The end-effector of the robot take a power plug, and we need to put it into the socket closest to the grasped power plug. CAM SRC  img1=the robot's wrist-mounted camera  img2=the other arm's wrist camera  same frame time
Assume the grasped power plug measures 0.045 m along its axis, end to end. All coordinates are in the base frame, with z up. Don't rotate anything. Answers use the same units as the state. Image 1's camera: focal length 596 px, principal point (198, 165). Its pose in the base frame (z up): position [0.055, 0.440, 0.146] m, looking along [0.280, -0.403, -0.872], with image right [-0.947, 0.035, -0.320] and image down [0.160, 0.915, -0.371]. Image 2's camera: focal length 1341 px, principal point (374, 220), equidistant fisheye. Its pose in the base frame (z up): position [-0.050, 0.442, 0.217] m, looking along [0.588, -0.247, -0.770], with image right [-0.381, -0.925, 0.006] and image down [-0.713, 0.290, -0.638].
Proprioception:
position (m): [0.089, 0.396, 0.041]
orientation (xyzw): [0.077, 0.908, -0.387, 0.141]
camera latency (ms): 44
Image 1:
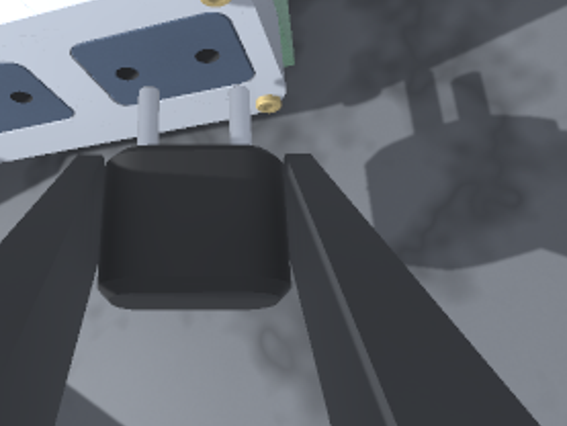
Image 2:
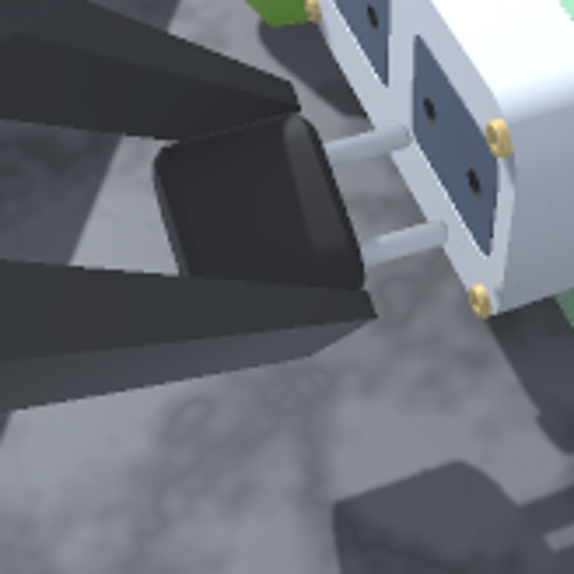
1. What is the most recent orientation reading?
[0.077, 0.908, -0.387, 0.141]
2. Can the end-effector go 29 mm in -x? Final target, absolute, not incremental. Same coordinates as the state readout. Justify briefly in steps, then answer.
Now at [0.089, 0.396, 0.041]
Move by [-0.029, 0.000, 0.000]
x: 0.089 - 0.029 = 0.060
y: 0.396 + 0.000 = 0.396
z: 0.041 + 0.000 = 0.041
Answer: [0.060, 0.396, 0.041]
